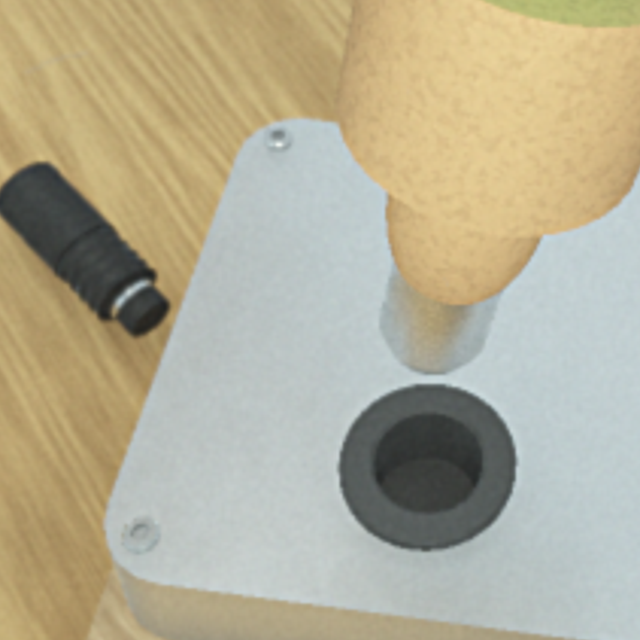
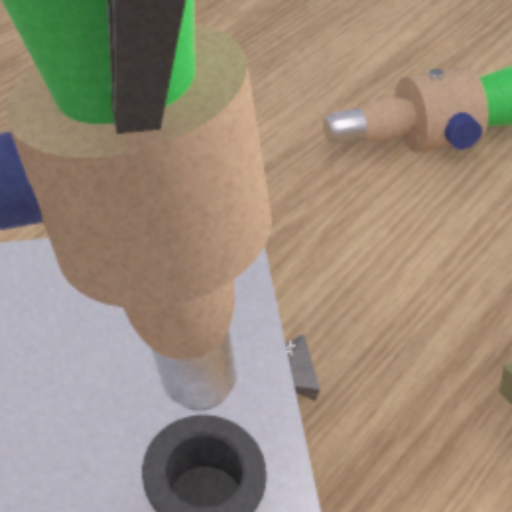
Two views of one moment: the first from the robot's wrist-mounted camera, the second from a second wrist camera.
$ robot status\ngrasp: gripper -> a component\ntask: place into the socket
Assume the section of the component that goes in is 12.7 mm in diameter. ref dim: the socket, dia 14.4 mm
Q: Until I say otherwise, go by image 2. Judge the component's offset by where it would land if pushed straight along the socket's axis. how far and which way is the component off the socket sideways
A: 0.7 mm right
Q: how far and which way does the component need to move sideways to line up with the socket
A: 0.7 mm left
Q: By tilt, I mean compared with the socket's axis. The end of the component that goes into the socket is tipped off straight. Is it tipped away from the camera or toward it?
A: toward
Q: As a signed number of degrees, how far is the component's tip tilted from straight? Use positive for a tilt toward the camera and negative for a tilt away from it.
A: +8°
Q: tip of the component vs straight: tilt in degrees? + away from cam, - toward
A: -8°
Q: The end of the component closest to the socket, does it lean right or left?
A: It leans right.
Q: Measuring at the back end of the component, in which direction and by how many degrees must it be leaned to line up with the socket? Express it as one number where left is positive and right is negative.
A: -7°
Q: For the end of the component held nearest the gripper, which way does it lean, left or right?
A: left
